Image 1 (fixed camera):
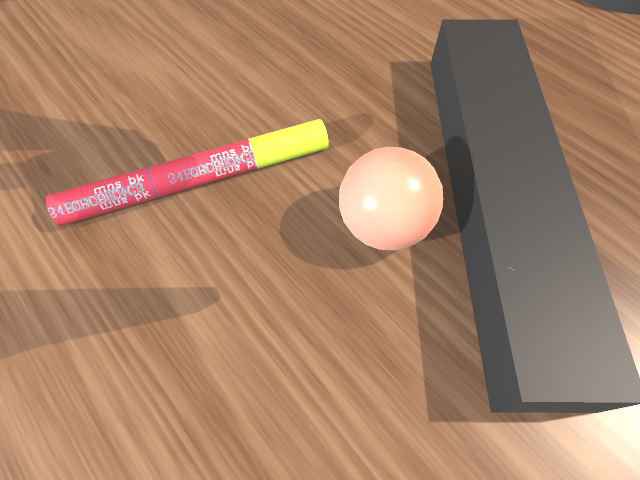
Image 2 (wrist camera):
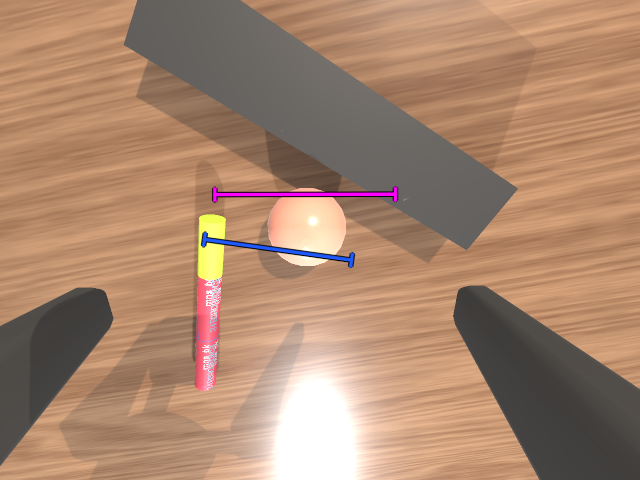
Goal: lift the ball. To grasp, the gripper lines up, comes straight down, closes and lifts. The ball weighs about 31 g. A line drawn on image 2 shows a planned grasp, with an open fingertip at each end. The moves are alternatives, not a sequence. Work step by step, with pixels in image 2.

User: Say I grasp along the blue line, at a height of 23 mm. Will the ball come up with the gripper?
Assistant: Open fingertips: [204, 239] and [351, 260]
Way in: clear.
The fingers overlap it by 20 mm from their tips.
They meet a corner or a slope.
That's too steep for friction to hold.
Answer: No

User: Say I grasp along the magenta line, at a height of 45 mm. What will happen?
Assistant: Open fingertips: [214, 194] and [395, 194]
Way in: clear.
Between the pads: nothing. They close 10 mm short of it.
Answer: The fingers miss it, and close on air.
